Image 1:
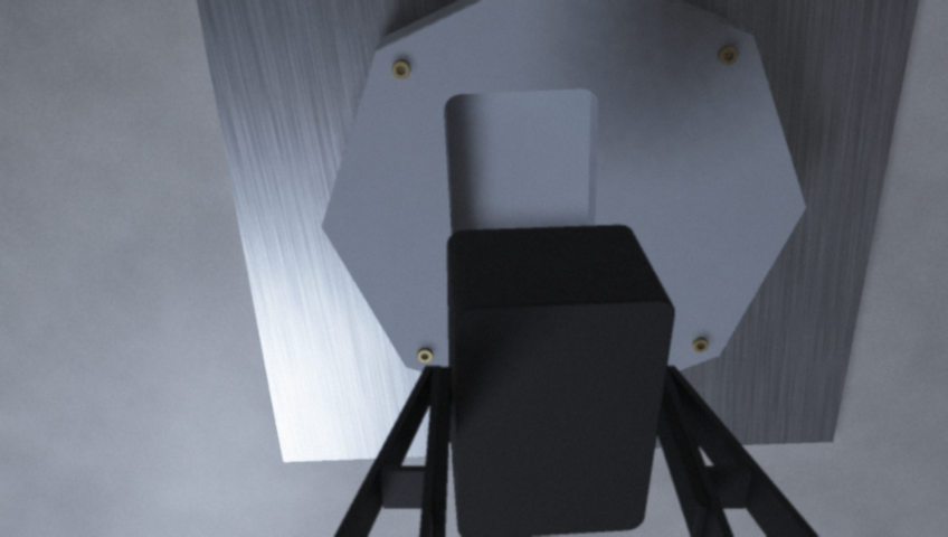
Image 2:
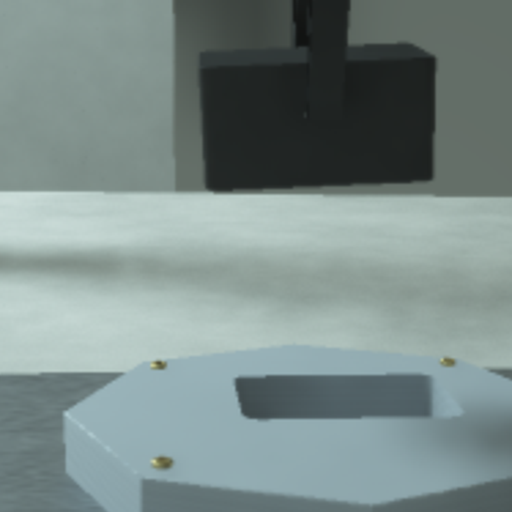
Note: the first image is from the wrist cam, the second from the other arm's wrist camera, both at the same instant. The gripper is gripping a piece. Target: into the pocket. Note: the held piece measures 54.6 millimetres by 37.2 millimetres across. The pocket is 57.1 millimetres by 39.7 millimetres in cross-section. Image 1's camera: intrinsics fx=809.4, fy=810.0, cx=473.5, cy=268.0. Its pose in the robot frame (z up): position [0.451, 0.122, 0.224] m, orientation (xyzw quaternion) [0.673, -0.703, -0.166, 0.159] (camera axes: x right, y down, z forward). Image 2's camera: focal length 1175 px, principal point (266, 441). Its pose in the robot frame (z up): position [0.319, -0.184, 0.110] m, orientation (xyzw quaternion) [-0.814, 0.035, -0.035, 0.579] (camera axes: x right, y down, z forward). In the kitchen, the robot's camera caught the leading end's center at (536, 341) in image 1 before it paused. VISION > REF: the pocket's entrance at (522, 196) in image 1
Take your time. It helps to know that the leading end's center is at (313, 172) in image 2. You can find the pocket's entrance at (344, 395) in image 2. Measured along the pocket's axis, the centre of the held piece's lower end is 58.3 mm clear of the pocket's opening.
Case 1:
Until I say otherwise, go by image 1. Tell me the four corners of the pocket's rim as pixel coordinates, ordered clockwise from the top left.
(442, 95), (598, 88), (593, 286), (454, 292)

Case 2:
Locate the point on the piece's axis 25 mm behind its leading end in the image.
(555, 419)

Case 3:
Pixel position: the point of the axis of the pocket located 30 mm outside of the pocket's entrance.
(529, 243)

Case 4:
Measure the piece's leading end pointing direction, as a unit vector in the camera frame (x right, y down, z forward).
[-0.08, -0.50, 0.86]

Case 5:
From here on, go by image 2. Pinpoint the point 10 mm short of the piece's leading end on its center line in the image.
(313, 131)

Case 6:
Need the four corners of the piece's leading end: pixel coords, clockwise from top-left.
(205, 163), (408, 154), (434, 181), (206, 192)

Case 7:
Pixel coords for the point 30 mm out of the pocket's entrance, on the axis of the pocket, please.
(348, 284)

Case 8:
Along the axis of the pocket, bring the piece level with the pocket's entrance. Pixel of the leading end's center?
(307, 395)

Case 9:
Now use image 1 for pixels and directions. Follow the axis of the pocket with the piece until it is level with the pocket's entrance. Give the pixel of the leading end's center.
(521, 229)

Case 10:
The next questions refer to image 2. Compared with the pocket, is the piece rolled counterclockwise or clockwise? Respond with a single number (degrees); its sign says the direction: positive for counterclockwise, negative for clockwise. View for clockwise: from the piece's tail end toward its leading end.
-3

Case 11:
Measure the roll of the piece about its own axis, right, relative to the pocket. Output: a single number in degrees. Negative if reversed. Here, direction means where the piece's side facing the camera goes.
-3

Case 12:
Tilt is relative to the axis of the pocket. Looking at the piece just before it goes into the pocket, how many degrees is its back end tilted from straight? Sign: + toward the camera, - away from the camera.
+5°

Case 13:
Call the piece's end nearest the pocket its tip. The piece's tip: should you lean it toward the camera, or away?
toward

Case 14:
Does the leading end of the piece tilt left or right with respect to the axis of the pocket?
Right

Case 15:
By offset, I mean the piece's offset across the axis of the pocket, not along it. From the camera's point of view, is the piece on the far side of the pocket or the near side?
The near side

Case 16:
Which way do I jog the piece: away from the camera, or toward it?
away
